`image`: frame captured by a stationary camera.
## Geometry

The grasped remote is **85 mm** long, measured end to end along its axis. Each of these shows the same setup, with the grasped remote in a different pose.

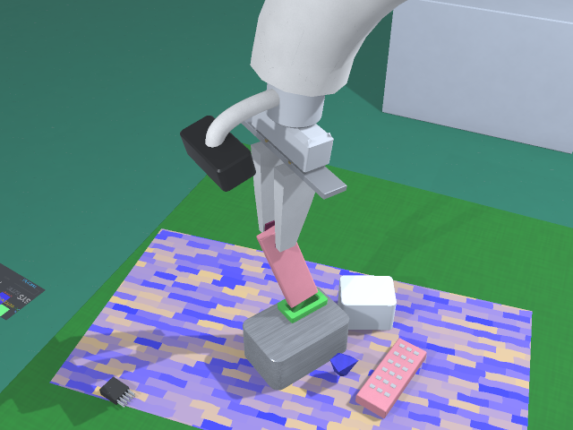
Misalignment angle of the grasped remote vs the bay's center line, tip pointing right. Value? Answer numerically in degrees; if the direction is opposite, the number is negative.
21

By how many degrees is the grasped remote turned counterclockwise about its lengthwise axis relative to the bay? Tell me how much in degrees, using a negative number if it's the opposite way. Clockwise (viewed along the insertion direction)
-9

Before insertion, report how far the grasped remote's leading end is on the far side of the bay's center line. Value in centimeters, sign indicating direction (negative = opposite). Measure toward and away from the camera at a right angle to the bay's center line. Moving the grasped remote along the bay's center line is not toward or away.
0.00

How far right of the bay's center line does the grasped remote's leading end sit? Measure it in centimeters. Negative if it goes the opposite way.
0.00

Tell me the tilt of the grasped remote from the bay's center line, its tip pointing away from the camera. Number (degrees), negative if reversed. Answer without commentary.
-7

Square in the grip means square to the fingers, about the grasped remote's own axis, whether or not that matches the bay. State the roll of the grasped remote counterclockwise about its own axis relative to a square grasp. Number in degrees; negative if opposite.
-6
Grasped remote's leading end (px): (302, 297)
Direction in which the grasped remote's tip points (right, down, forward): [0.35, 0.80, 0.49]

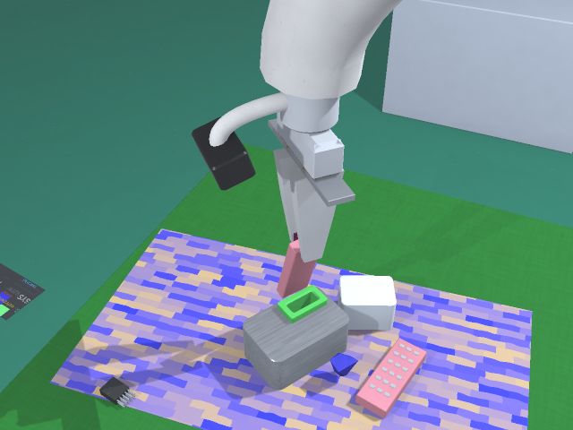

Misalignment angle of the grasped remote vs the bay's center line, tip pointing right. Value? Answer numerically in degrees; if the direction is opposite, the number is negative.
-9

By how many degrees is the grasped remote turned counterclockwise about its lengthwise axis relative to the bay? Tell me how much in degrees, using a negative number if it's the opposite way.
-3

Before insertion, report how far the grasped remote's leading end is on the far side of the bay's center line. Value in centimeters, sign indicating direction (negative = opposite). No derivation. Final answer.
1.56

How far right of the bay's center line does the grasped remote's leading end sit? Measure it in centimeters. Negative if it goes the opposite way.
-1.09

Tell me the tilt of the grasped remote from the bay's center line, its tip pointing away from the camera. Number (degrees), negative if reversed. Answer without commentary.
14

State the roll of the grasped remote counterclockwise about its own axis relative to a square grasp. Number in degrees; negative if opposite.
11
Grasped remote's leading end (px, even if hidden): (292, 288)
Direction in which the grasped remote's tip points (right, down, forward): [-0.14, 0.58, 0.80]

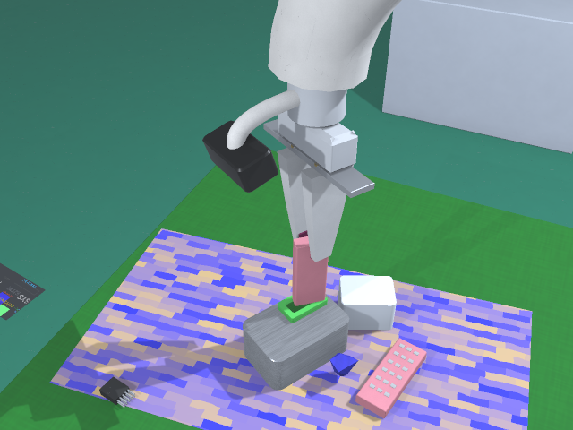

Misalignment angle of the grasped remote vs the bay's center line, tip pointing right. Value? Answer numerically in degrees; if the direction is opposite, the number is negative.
0

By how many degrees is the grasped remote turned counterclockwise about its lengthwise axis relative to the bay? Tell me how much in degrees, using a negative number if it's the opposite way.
-21

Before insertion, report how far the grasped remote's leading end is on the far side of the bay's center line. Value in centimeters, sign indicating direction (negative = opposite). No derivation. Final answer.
0.27

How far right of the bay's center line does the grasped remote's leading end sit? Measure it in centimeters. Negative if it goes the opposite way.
0.59

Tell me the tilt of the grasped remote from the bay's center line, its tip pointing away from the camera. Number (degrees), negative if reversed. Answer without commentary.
5

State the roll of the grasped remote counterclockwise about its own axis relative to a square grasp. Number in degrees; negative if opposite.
-18
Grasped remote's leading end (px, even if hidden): (308, 298)
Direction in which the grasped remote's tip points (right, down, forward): [0.01, 0.71, 0.70]

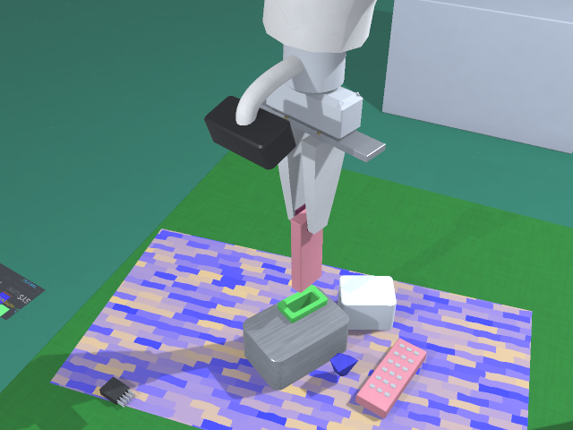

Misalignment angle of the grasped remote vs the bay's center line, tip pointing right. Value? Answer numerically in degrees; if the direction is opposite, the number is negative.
1

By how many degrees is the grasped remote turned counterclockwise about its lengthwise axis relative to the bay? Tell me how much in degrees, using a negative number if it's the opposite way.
11

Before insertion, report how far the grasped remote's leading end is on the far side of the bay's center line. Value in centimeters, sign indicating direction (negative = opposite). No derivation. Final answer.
-0.58

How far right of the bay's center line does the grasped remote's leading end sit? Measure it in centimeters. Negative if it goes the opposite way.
0.35

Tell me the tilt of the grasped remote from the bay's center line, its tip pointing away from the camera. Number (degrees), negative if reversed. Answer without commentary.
1

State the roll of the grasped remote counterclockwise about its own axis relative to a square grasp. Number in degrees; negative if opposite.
0
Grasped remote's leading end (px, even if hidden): (306, 281)
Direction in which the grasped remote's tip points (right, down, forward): [0.03, 0.76, 0.65]

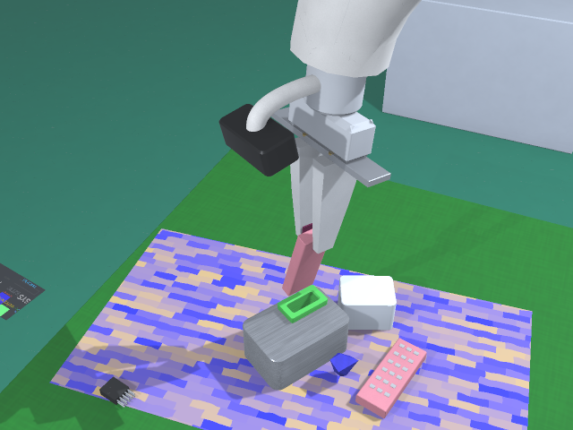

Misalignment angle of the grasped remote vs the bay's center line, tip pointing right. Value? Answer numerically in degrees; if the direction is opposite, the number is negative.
-10

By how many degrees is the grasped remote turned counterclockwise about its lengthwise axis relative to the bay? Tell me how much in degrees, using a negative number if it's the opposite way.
0

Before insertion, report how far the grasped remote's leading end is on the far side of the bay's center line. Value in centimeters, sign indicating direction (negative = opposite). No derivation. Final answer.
0.74

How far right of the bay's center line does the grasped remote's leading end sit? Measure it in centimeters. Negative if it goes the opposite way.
-0.54

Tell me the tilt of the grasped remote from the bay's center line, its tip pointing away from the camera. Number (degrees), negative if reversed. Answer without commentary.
10

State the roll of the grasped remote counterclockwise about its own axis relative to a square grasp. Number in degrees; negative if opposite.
0
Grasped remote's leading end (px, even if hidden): (297, 285)
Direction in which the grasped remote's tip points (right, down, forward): [-0.16, 0.63, 0.76]
